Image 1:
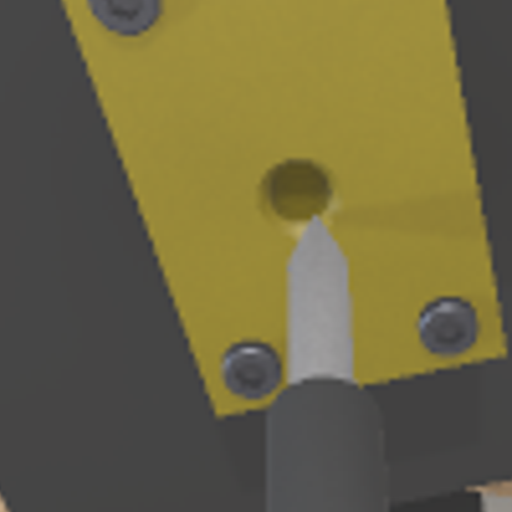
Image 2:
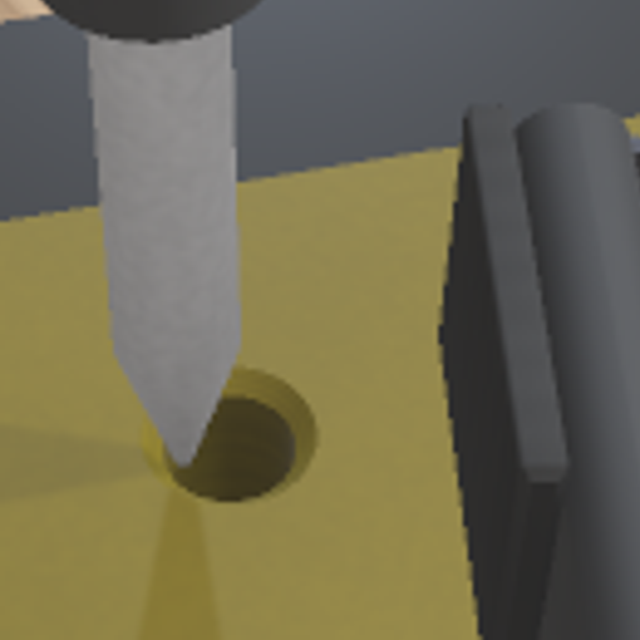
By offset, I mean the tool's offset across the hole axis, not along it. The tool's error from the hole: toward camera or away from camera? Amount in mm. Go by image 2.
Toward camera, 1.4 mm.

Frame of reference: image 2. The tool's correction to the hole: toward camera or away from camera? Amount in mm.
Away from camera, 1.4 mm.

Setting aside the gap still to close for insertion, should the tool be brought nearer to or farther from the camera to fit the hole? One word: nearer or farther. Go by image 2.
farther

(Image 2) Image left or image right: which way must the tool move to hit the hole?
Image right

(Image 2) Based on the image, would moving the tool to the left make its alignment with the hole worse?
Yes

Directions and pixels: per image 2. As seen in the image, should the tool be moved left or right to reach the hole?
Right
